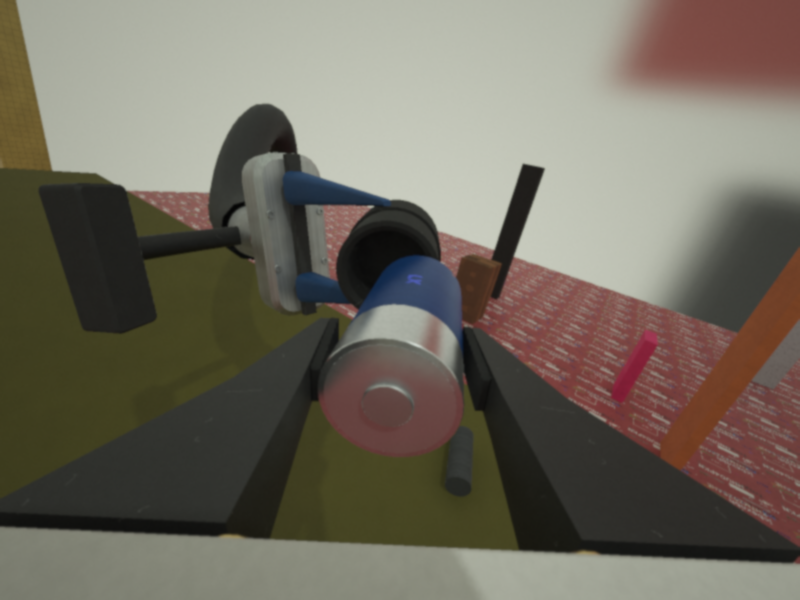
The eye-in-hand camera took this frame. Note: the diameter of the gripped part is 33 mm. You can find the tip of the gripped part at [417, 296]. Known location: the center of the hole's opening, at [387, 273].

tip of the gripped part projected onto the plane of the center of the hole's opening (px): [418, 289]

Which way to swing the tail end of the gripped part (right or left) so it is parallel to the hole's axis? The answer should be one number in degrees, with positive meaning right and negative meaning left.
+5

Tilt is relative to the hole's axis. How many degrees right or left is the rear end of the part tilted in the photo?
5° left.

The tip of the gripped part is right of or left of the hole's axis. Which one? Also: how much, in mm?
right, 13.4 mm

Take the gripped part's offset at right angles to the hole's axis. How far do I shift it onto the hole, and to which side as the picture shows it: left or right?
13.4 mm to the left
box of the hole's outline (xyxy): [346, 231, 429, 311]

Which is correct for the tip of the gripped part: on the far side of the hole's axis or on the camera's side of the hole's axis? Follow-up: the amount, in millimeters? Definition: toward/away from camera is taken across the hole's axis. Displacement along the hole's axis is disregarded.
far side, 4.7 mm

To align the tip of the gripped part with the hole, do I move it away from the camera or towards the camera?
towards
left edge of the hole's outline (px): [346, 266]
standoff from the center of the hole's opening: 7.0 mm
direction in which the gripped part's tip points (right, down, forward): [0.16, -0.39, 0.91]
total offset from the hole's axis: 14.2 mm
